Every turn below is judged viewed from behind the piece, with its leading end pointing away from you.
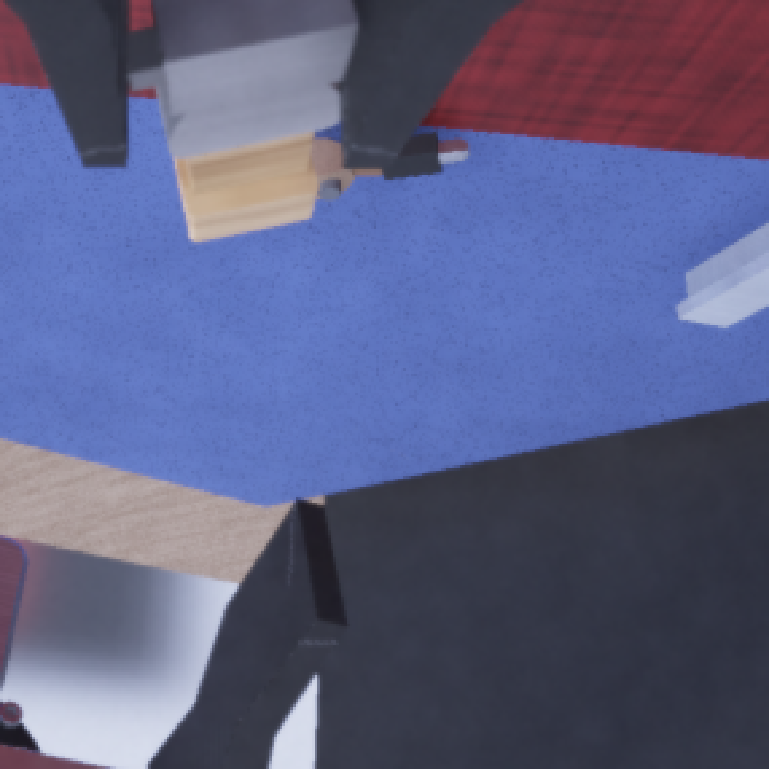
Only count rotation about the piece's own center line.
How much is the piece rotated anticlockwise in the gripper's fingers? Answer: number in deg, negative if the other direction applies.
+11
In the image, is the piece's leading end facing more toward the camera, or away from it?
away
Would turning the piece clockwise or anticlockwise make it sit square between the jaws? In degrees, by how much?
11 degrees clockwise
